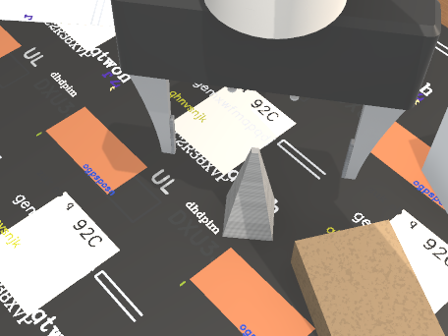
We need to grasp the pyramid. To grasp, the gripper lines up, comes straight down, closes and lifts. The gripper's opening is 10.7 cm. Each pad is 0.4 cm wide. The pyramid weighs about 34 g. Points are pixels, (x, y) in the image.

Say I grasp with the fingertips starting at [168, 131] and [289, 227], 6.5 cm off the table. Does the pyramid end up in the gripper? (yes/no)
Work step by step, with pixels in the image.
Way in: clear.
Between the pads: nothing. They close 1.2 cm to the side of it.
Answer: no
